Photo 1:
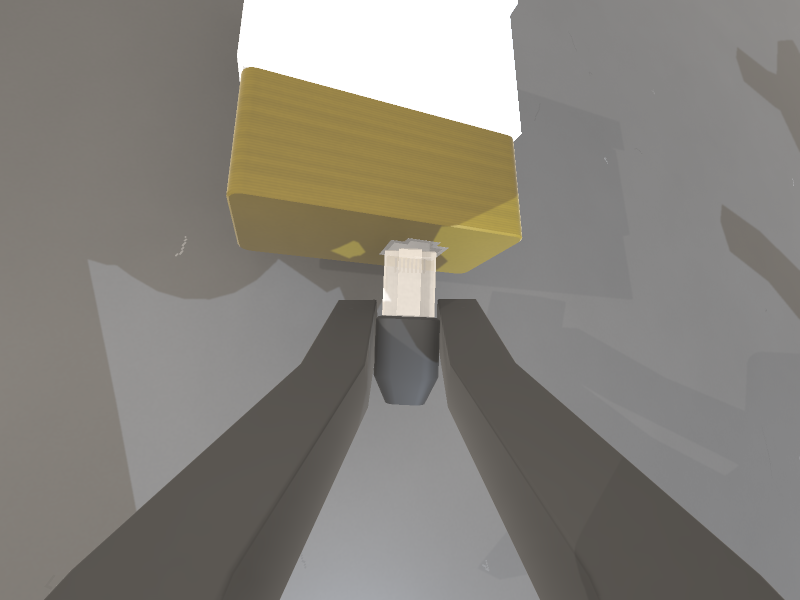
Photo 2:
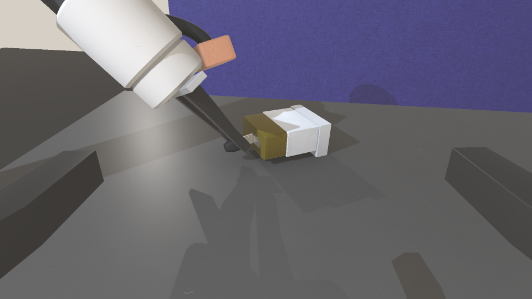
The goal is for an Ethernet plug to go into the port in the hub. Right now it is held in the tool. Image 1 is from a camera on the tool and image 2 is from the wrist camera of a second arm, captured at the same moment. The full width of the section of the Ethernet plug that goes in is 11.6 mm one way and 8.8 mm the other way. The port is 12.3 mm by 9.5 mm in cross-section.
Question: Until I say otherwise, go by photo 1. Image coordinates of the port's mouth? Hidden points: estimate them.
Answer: [413, 251]
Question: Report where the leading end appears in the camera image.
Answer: [410, 253]
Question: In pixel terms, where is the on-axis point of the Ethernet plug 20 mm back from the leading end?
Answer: [407, 339]
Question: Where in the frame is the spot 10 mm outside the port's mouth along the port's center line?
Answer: [413, 290]
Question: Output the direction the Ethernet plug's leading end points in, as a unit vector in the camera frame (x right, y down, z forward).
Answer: [0.04, -1.00, 0.09]
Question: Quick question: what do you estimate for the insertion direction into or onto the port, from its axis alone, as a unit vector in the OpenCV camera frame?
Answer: [0.00, -0.97, 0.23]
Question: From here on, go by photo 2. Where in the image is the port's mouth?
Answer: [256, 141]
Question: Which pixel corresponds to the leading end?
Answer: [253, 138]
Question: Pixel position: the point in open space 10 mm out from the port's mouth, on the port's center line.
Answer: [248, 143]
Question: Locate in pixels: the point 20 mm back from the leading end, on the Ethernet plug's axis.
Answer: [237, 143]
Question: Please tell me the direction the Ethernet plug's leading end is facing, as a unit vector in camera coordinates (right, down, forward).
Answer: [0.89, -0.32, 0.32]
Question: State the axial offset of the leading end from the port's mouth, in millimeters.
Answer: 2.3
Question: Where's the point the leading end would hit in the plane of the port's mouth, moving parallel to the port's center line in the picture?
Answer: [255, 137]
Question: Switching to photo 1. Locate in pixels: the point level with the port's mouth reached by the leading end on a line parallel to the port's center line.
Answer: [410, 244]
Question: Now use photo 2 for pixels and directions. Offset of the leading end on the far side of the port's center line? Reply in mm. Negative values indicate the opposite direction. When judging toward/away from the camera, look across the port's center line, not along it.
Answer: 0.1
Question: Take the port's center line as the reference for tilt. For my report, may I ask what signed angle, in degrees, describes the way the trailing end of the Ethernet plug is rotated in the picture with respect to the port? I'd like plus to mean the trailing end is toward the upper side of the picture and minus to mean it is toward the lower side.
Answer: -8°
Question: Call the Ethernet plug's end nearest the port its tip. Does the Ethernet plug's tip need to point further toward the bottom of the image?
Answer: Yes
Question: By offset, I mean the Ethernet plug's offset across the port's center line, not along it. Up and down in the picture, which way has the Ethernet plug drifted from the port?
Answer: Up
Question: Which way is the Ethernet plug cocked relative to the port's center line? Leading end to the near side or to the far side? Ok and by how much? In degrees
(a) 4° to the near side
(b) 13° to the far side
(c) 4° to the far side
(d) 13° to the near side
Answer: a
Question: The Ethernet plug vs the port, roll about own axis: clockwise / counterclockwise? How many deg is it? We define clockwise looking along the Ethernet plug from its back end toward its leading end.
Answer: 21° counterclockwise
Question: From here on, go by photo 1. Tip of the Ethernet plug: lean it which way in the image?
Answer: Left
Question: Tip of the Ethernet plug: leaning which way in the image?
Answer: Right
